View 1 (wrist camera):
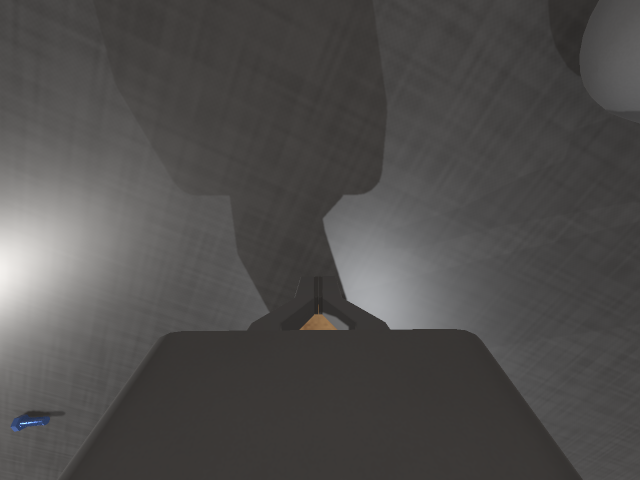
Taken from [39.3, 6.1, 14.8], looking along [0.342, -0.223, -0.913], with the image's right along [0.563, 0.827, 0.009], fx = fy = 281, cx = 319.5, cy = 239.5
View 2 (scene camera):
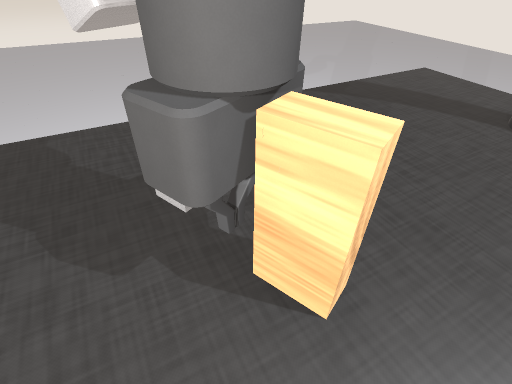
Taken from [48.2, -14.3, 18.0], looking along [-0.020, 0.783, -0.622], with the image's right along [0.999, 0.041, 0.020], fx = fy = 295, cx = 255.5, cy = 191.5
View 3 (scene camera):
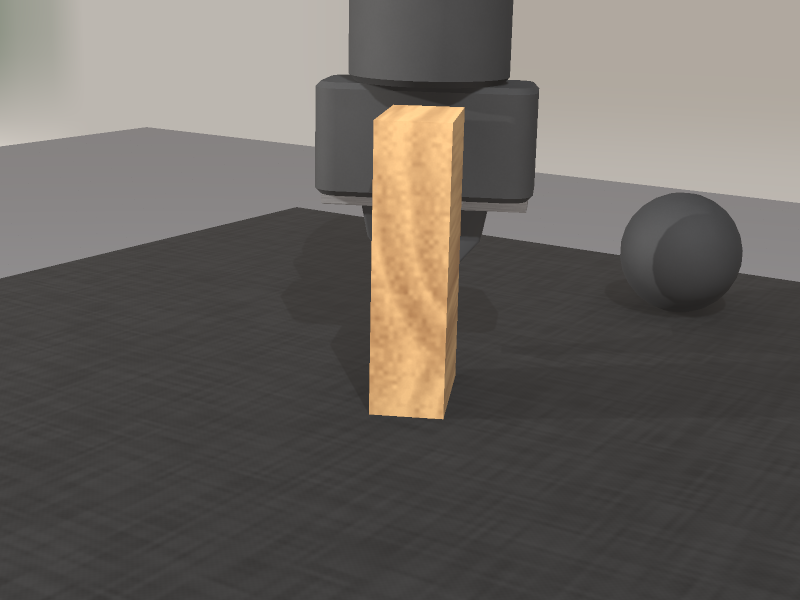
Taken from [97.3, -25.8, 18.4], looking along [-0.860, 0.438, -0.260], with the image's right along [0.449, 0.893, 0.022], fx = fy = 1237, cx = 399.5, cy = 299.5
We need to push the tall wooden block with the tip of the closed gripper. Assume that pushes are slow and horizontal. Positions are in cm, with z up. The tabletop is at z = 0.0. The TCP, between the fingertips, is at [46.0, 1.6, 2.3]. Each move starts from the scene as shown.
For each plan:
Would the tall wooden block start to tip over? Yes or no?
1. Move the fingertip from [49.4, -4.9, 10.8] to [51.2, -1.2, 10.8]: Yes
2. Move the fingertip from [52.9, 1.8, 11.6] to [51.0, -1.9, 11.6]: Yes
